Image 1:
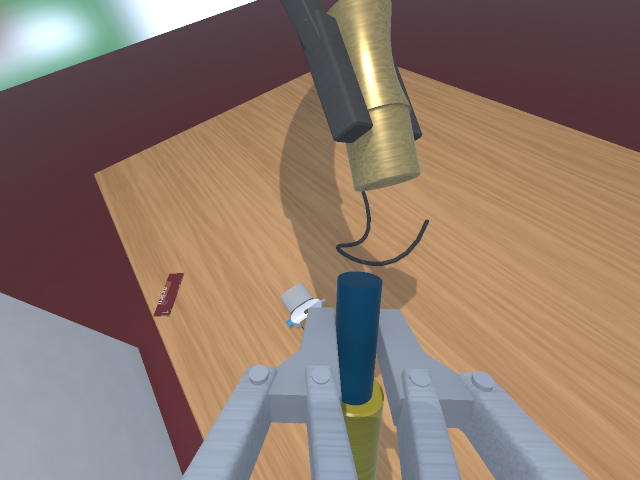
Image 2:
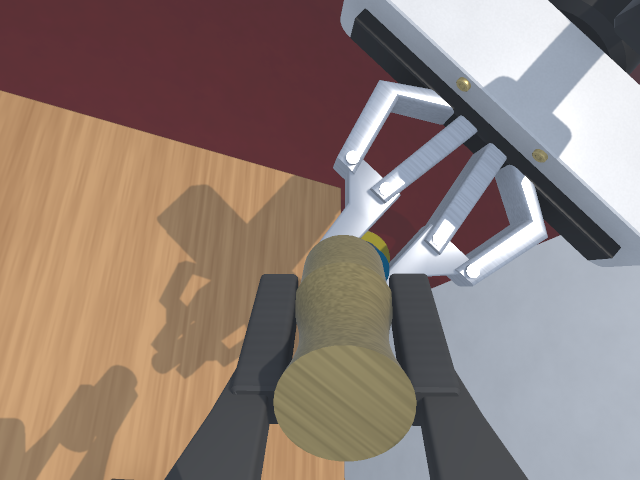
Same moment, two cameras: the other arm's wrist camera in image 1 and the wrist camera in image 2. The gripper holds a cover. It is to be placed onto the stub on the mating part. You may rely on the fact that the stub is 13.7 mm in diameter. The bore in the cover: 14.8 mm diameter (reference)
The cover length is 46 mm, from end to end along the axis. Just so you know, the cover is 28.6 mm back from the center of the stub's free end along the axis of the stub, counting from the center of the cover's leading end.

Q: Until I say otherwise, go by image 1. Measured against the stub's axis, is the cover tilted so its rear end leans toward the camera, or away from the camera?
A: Away

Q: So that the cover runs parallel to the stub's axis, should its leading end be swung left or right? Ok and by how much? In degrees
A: 15 deg left

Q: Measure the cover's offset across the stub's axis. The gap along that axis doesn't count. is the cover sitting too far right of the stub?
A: yes
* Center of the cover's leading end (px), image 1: (386, 183)
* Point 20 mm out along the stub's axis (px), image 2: (369, 277)
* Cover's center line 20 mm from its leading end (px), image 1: (373, 113)
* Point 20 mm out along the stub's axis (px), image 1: (363, 214)
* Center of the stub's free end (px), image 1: (359, 279)
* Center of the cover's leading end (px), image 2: (343, 271)
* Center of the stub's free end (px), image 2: (366, 269)

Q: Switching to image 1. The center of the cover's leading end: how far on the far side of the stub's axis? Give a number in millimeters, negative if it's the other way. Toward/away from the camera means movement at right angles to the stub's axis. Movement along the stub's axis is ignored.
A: 3.9

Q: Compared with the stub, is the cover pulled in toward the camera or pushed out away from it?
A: Pushed out
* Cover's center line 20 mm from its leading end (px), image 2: (343, 314)
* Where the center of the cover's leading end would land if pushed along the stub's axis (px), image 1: (378, 276)
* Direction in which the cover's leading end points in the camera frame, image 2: [0.04, -0.34, 0.94]
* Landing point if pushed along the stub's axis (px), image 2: (344, 261)

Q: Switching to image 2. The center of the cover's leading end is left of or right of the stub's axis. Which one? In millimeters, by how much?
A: 6.5 mm left

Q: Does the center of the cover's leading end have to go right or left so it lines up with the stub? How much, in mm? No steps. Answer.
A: 6.5 mm right
